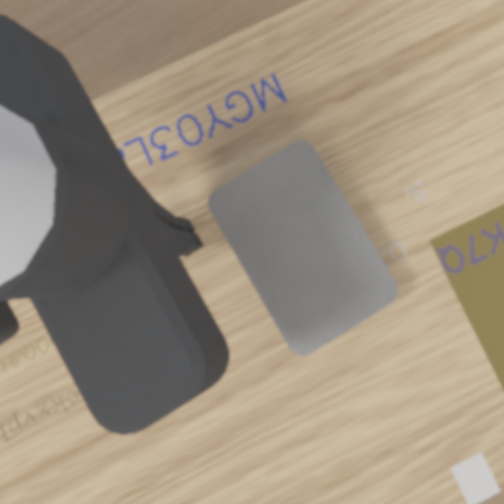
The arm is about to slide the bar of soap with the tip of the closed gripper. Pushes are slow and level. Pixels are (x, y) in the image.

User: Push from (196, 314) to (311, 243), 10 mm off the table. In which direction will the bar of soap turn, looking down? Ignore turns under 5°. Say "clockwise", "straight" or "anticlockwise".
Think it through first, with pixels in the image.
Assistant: In the image, it goes mostly right.
The center of mass is at (305, 247).
The push's line passes through the center of mass.
Pushing right, through the center of mass, slides it with almost no turn.
Answer: straight
